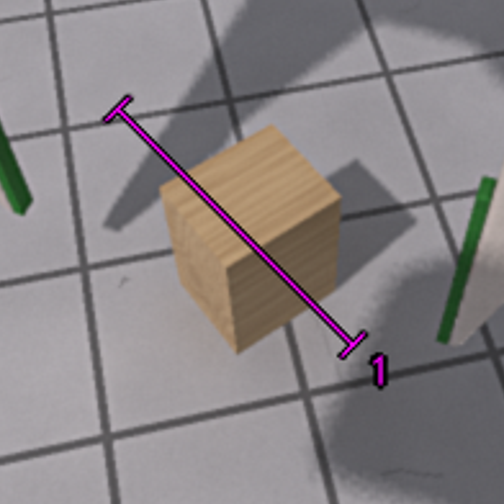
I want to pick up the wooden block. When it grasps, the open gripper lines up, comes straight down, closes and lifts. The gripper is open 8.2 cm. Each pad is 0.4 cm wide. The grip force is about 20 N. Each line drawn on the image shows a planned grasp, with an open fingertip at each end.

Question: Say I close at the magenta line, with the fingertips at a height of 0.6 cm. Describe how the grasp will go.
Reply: It's held firmly, and lifts cleanly.
